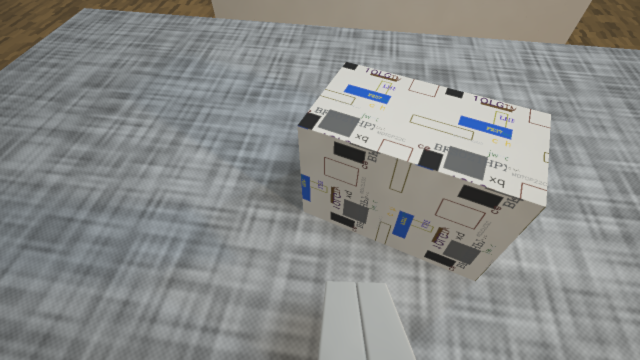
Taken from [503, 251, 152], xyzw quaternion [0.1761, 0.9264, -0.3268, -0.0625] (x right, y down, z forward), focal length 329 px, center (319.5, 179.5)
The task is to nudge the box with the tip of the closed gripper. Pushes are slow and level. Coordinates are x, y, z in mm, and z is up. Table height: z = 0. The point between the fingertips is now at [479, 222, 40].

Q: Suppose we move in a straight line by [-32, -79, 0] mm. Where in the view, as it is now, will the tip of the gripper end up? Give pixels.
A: [345, 131]

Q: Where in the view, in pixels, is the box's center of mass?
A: [409, 169]

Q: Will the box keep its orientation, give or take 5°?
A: No

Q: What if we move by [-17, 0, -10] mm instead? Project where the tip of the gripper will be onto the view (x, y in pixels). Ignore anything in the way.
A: [393, 297]

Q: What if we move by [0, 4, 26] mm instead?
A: [369, 288]
